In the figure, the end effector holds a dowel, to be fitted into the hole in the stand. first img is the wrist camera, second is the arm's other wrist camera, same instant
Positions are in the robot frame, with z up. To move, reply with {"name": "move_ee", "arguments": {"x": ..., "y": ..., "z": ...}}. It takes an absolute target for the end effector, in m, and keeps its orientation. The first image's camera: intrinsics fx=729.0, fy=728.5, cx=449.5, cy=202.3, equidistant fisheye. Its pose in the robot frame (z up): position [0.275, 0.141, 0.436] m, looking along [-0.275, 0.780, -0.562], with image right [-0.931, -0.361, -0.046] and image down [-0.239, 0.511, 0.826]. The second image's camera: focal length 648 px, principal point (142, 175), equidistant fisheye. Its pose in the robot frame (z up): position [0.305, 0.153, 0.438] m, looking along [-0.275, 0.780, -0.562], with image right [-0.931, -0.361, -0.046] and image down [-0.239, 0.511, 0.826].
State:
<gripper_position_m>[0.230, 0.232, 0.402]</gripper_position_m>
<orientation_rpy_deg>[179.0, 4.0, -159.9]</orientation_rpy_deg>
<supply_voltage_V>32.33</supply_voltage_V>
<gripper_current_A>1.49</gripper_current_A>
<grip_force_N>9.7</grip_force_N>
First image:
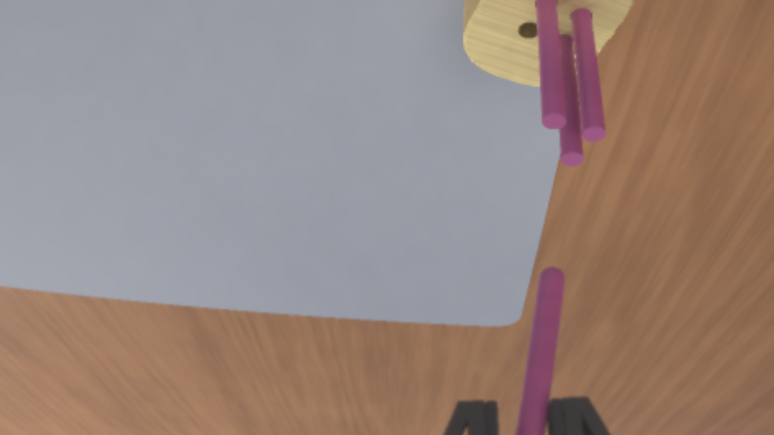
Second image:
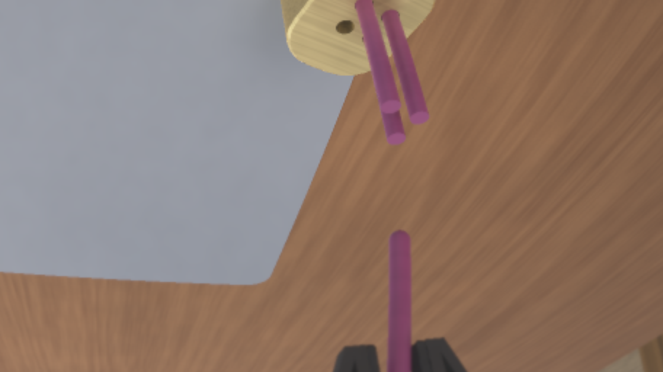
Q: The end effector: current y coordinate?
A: 0.232 m

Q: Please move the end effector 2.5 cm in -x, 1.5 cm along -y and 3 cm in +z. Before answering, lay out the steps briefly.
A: Now at [0.230, 0.232, 0.402]
Move by [-0.025, -0.015, 0.030]
x: 0.230 - 0.025 = 0.205
y: 0.232 - 0.015 = 0.217
z: 0.402 + 0.030 = 0.432
Answer: {"name": "move_ee", "arguments": {"x": 0.205, "y": 0.217, "z": 0.432}}

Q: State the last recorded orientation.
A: [179.0, 4.0, -159.9]

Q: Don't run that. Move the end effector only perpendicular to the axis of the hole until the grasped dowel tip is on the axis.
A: {"name": "move_ee", "arguments": {"x": 0.233, "y": 0.233, "z": 0.402}}
